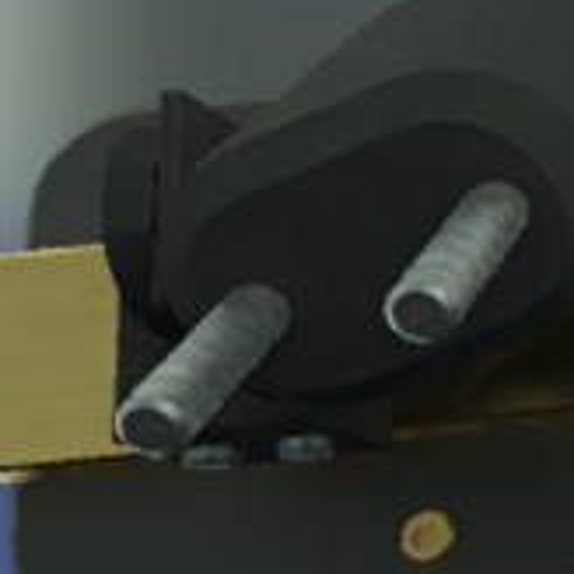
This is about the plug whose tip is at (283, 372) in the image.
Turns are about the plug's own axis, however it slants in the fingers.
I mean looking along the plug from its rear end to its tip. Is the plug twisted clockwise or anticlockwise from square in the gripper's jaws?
Clockwise

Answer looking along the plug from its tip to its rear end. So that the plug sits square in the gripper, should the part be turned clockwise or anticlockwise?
Clockwise

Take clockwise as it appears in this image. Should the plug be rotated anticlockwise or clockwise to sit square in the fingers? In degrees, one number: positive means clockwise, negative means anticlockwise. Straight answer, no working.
19
